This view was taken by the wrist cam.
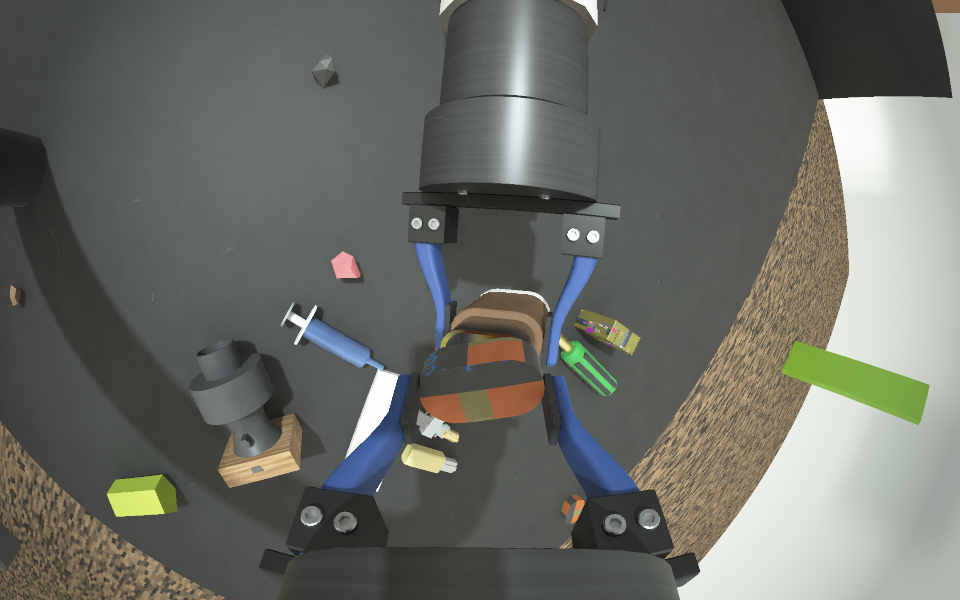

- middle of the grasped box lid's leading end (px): (481, 370)
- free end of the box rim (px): (483, 356)
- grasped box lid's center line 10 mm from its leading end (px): (481, 389)
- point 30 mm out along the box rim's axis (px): (461, 389)
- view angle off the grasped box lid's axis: 39.7°
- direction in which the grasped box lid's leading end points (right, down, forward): [0.01, -0.48, 0.88]
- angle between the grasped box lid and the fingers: 0.0°
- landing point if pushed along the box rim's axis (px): (490, 356)
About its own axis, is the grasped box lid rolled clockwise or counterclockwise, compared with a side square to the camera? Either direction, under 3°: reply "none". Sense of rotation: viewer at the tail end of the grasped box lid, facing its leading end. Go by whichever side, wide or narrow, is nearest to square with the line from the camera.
counterclockwise
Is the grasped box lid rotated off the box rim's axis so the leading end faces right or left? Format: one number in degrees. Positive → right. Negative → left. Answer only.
-12.7
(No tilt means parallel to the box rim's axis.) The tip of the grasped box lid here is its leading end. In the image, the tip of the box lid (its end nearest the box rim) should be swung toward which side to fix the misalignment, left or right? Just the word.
right
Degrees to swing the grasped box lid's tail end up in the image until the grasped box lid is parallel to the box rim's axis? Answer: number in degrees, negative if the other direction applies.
16.7
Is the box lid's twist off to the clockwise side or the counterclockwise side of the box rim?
counterclockwise
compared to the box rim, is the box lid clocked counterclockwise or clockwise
counterclockwise
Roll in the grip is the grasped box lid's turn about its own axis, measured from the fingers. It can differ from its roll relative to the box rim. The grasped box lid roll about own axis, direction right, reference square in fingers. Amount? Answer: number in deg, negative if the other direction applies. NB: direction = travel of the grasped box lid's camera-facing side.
-11.8
